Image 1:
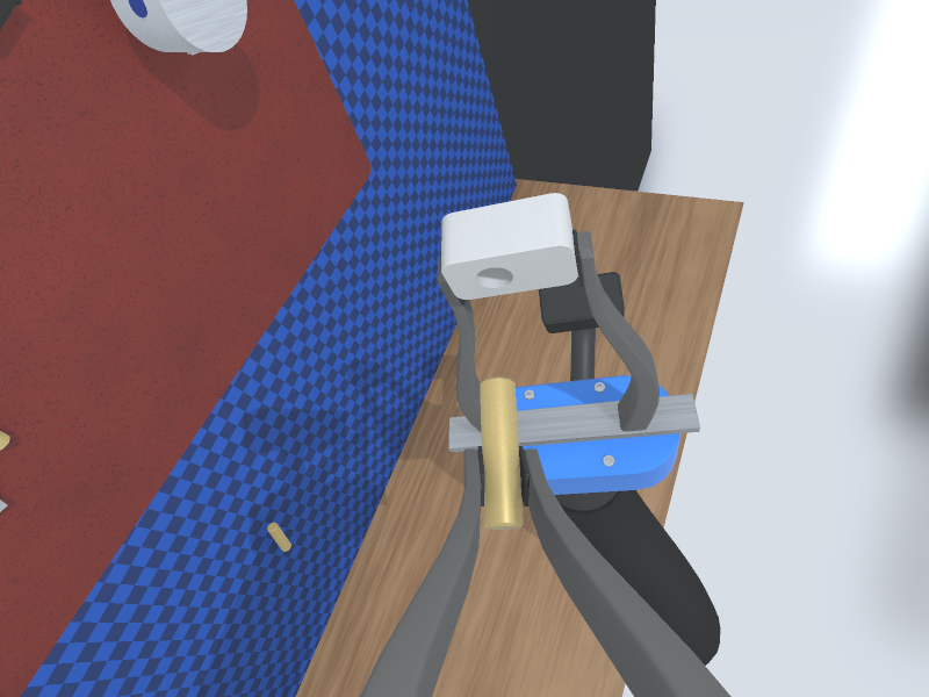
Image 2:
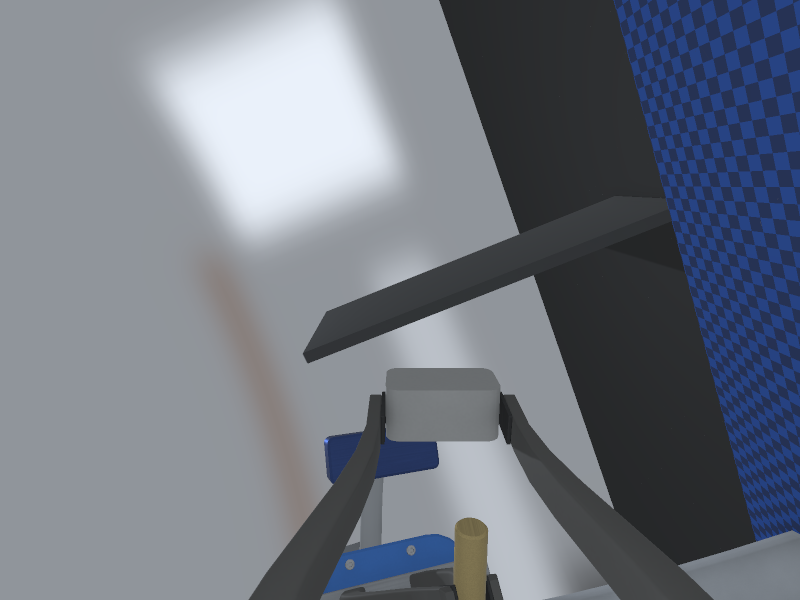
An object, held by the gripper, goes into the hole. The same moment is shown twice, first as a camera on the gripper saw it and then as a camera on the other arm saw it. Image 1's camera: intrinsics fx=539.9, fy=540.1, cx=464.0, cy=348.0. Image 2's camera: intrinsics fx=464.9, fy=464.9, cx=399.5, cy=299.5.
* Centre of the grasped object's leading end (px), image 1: [497, 382]
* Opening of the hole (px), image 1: [494, 278]
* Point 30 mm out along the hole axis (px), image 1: [498, 384]
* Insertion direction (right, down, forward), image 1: [-0.01, -0.90, 0.43]
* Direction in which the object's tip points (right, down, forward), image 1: [-0.02, -0.91, 0.41]
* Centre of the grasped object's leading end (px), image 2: [471, 526]
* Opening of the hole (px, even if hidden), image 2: [454, 427]
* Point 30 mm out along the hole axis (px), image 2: [451, 512]
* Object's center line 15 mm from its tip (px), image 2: [469, 572]
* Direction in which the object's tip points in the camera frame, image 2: [0.00, -0.98, -0.18]
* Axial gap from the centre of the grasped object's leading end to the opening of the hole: 23 mm
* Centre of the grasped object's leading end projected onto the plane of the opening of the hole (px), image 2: [474, 454]
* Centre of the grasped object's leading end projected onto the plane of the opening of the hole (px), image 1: [494, 308]
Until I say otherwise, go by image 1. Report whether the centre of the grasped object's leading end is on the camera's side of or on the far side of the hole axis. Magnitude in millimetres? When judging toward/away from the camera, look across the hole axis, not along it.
16 mm to the far side
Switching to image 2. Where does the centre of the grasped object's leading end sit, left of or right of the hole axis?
Right
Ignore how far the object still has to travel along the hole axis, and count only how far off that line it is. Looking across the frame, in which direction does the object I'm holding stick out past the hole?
To the right.
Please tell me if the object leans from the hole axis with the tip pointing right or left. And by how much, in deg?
0°
